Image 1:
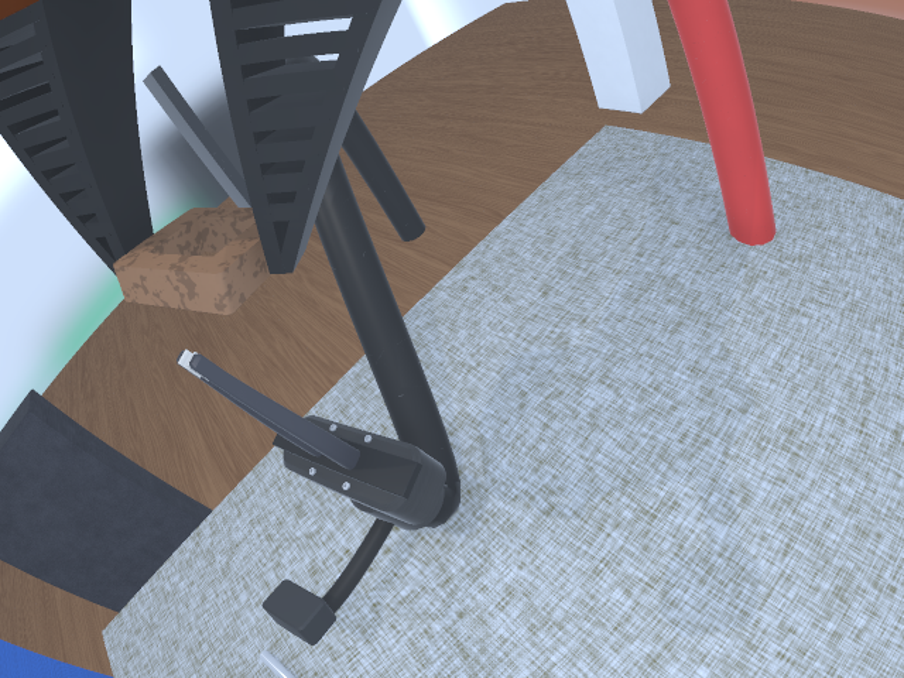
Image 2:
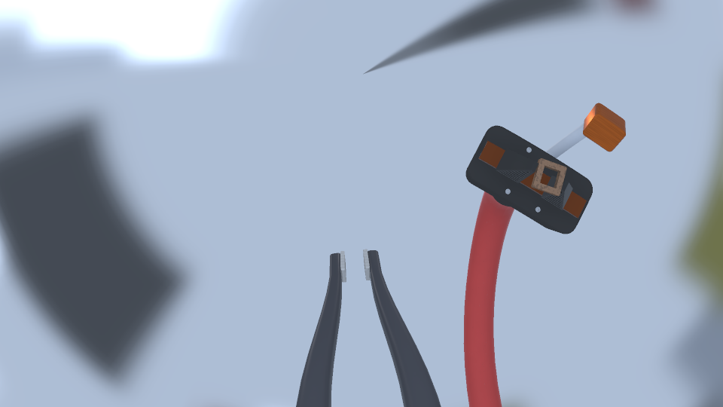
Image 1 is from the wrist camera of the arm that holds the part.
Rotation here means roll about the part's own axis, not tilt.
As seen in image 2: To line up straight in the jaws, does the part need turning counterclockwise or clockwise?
clockwise
